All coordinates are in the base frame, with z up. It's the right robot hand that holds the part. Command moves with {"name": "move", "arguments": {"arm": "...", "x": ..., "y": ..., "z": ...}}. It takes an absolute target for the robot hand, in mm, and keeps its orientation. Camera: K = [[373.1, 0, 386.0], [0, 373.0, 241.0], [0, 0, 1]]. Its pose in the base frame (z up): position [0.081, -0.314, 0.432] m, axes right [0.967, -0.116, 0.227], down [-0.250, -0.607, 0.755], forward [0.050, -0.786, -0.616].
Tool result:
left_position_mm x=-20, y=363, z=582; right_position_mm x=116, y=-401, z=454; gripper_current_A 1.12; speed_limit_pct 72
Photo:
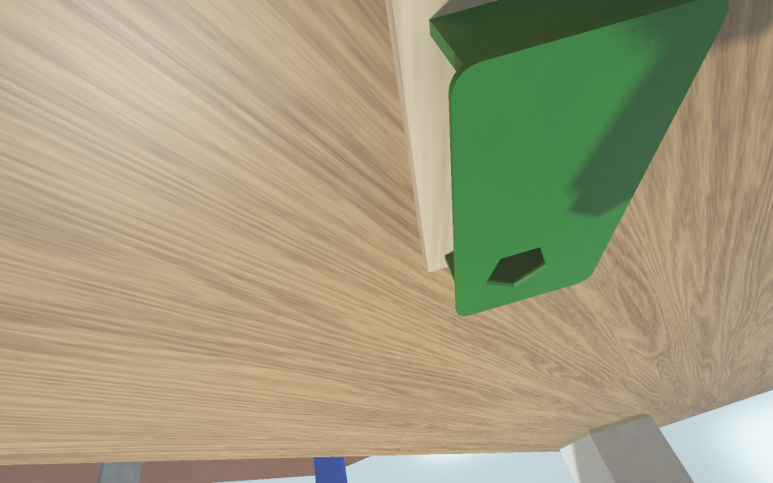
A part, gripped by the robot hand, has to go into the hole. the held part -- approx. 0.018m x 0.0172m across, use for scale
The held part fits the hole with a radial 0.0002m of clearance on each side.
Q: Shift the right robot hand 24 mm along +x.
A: {"name": "move", "arguments": {"arm": "right", "x": 140, "y": -401, "z": 454}}
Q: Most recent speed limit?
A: 72%
